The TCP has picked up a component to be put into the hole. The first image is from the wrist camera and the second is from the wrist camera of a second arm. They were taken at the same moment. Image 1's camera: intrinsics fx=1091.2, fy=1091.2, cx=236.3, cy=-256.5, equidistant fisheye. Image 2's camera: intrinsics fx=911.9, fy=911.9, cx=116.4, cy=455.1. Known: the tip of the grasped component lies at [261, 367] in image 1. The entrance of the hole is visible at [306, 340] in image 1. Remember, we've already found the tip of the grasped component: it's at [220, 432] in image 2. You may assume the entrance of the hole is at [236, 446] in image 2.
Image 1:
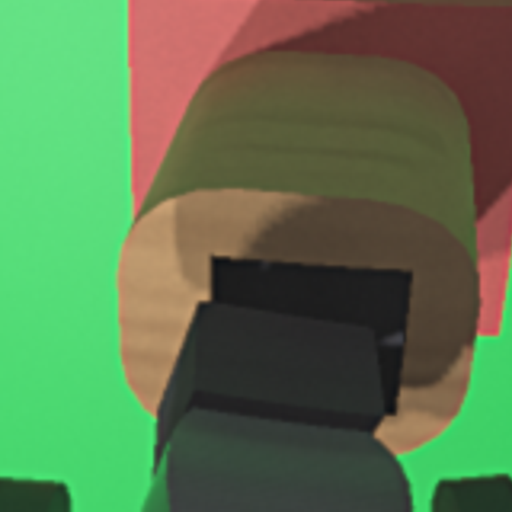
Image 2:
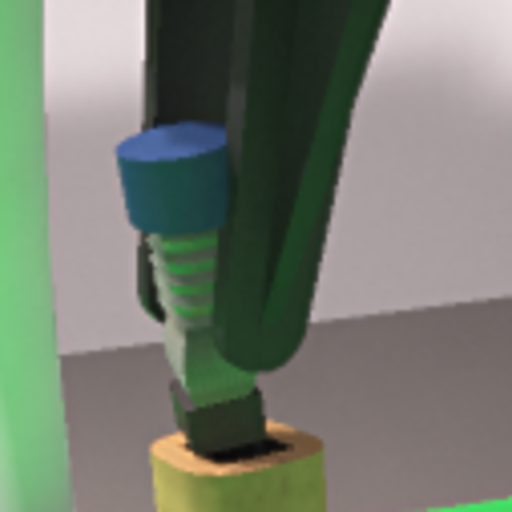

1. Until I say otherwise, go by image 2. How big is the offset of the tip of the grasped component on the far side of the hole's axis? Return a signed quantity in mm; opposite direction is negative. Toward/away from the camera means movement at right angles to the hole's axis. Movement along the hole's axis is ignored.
2.2
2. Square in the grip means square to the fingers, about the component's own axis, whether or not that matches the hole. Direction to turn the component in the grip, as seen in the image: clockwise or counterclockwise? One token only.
counterclockwise
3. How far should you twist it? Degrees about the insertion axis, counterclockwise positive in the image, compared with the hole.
+15
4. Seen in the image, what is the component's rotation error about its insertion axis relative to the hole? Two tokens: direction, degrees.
clockwise 15
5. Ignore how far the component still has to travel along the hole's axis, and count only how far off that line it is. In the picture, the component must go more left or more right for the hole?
More right
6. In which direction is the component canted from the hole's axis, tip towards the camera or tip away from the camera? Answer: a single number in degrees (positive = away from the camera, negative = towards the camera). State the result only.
12
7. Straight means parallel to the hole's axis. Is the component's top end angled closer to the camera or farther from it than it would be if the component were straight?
It's angled closer to the camera.
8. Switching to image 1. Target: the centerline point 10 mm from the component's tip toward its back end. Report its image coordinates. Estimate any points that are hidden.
[264, 469]
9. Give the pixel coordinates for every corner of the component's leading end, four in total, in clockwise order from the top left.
[201, 300], [367, 327], [315, 425], [162, 401]
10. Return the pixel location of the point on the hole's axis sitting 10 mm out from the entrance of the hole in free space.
[291, 424]
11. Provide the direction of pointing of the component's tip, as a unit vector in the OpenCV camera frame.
[0.00, -0.29, 0.96]
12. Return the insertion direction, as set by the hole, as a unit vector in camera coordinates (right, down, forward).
[0.16, -0.13, 0.98]
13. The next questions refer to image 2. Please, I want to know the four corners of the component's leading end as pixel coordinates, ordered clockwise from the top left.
[178, 425], [244, 408], [265, 439], [195, 457]
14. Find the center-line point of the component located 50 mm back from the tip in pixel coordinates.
[176, 145]
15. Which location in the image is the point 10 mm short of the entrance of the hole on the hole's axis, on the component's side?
[232, 391]
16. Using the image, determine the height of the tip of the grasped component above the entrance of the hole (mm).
2.3 mm
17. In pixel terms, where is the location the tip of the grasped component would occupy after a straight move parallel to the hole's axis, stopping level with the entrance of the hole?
[221, 444]
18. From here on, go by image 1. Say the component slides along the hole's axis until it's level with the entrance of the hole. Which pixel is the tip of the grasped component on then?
[265, 349]
